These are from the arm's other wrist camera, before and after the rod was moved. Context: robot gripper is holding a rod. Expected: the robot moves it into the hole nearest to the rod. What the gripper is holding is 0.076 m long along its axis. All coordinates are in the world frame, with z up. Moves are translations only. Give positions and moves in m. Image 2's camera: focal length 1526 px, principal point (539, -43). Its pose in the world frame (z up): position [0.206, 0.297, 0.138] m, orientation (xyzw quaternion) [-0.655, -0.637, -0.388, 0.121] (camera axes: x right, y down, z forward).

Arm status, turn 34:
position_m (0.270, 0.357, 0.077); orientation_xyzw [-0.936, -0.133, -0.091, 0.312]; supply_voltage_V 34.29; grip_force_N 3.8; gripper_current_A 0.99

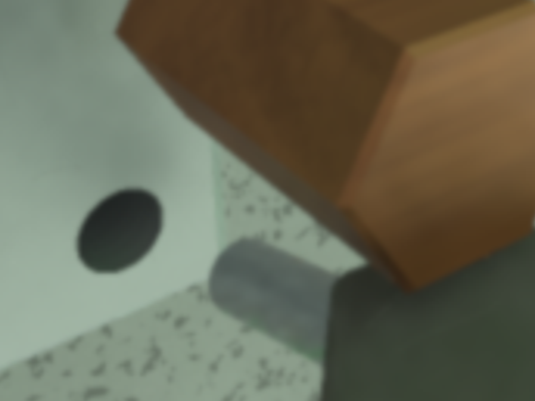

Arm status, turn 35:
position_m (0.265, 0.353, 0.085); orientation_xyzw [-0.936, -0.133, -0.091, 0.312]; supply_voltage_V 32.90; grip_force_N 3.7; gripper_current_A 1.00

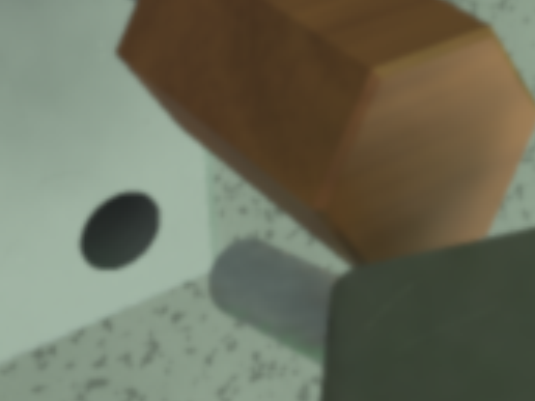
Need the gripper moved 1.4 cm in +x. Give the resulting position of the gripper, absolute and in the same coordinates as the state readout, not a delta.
(0.279, 0.353, 0.085)
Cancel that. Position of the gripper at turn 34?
(0.270, 0.357, 0.077)
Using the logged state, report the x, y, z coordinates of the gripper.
(0.265, 0.353, 0.085)
